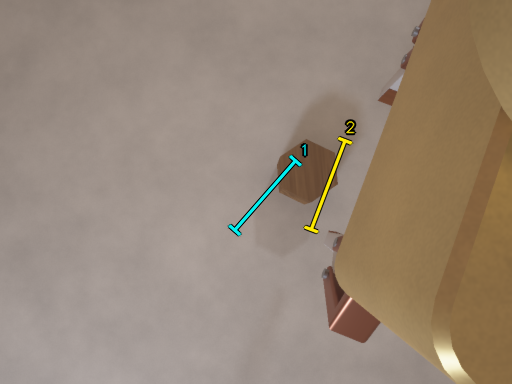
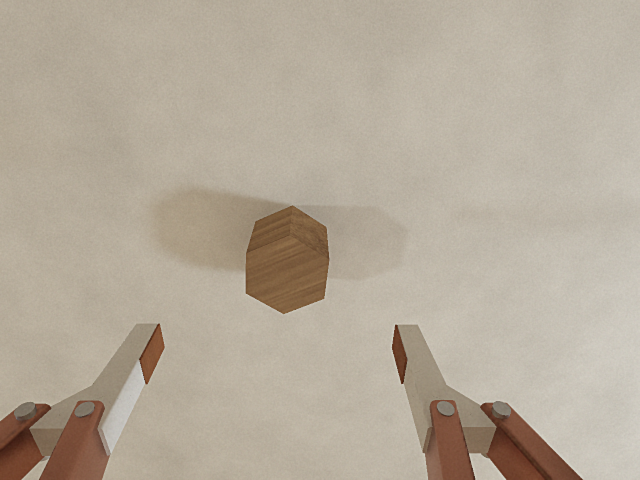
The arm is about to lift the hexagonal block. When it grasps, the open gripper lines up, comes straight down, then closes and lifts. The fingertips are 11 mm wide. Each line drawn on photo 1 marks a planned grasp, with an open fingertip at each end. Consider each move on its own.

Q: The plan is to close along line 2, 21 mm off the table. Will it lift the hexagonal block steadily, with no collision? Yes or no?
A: No

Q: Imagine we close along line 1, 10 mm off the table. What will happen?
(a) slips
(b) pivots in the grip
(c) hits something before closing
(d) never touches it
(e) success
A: c
